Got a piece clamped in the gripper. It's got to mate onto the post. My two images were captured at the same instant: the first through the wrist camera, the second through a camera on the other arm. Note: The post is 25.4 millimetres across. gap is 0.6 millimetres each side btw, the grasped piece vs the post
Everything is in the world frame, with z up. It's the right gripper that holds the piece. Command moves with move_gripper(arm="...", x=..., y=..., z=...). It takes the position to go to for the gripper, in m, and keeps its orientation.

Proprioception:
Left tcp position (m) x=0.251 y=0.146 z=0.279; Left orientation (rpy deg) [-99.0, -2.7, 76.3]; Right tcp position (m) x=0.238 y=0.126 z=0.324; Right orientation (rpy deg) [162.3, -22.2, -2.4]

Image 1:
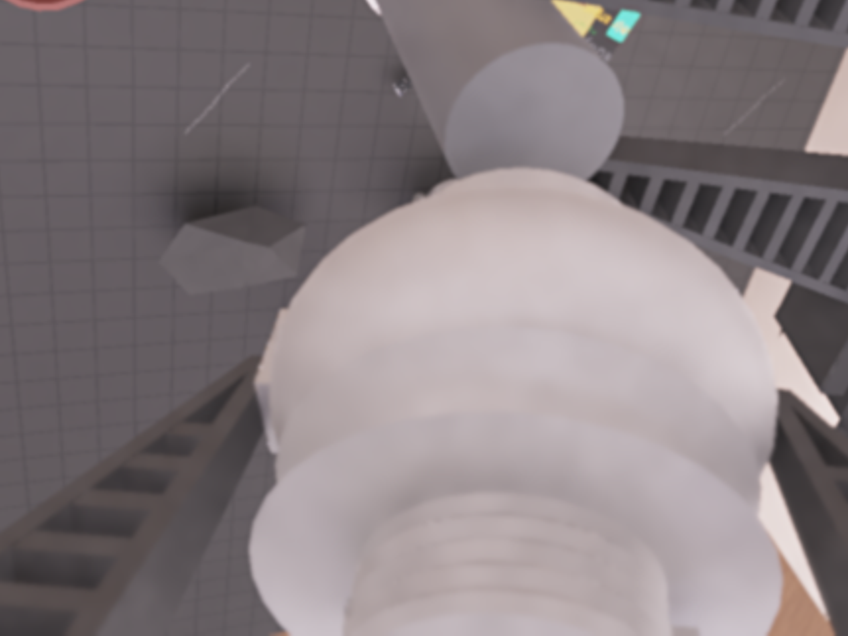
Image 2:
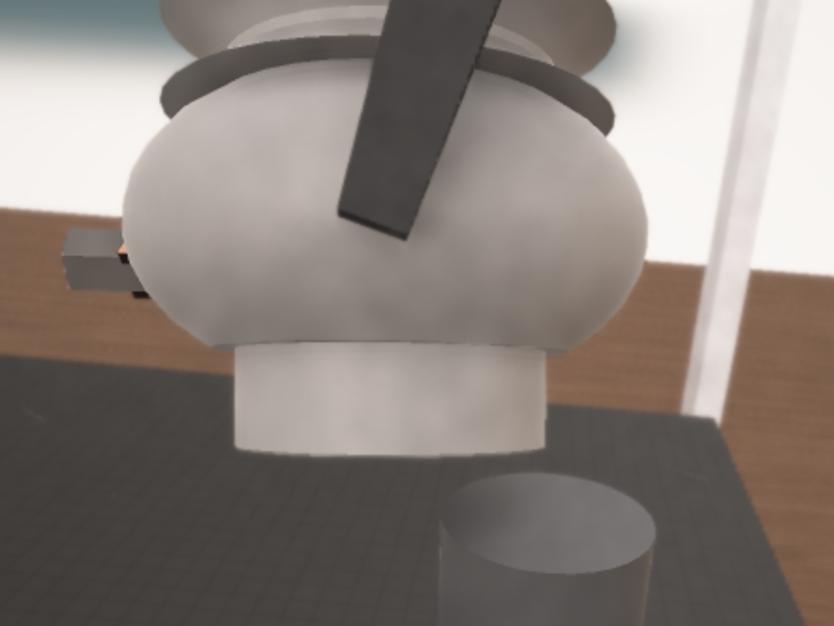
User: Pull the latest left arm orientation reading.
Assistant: [-99.0, -2.7, 76.3]

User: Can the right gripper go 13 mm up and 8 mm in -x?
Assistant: move_gripper(arm="right", x=0.230, y=0.126, z=0.337)
